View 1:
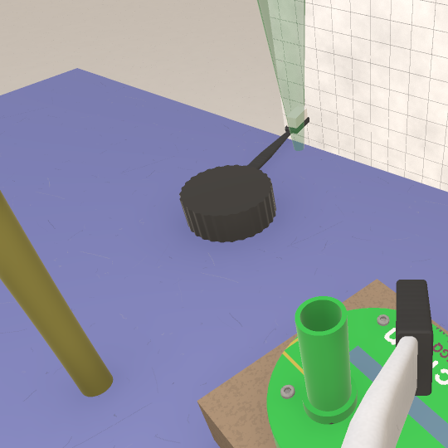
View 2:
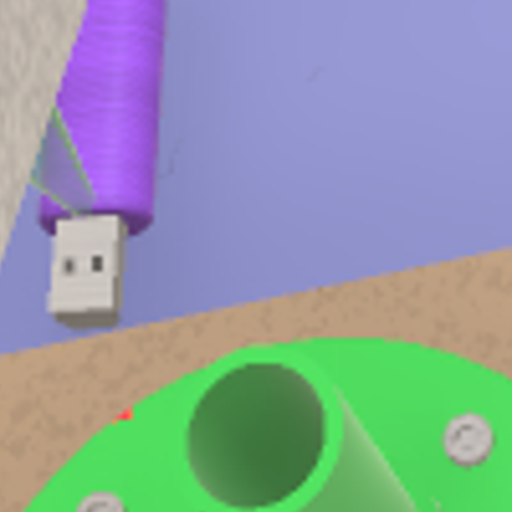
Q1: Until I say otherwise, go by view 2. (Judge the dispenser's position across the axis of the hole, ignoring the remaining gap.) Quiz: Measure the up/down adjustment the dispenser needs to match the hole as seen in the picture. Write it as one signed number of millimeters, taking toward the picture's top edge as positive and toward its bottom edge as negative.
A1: -0.9 mm
